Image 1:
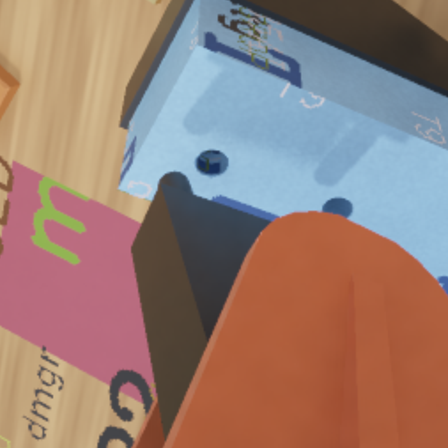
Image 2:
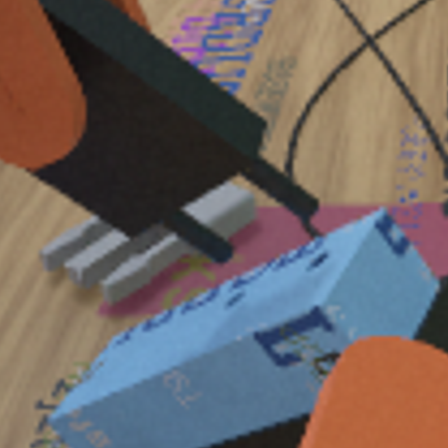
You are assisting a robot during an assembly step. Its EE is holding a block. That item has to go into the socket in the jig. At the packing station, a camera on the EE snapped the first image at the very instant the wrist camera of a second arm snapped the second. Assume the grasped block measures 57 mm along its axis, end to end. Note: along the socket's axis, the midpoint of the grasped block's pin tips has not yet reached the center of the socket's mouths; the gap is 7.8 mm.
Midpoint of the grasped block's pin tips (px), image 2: (268, 234)
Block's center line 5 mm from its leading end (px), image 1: (249, 222)

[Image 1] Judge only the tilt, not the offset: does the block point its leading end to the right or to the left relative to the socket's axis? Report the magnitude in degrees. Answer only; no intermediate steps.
11° left

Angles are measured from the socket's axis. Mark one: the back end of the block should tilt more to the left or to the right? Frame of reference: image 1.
left
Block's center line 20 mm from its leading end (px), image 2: (174, 167)

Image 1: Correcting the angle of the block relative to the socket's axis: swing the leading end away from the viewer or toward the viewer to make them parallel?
Toward

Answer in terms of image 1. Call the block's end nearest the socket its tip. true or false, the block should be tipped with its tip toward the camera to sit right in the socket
true
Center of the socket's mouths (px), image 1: (276, 187)
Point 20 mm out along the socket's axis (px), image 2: (200, 188)

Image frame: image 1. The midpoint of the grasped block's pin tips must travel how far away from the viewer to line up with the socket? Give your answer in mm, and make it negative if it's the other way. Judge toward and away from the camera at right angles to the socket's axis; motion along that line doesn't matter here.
2.7

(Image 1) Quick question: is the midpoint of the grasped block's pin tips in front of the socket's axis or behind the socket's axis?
In front
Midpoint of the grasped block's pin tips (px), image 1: (242, 209)
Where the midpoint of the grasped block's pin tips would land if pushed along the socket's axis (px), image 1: (242, 174)
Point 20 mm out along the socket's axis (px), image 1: (281, 285)
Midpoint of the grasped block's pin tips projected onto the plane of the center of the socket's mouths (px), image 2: (297, 270)
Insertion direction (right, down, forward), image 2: [0.57, 0.72, 0.39]
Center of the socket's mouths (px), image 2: (274, 280)
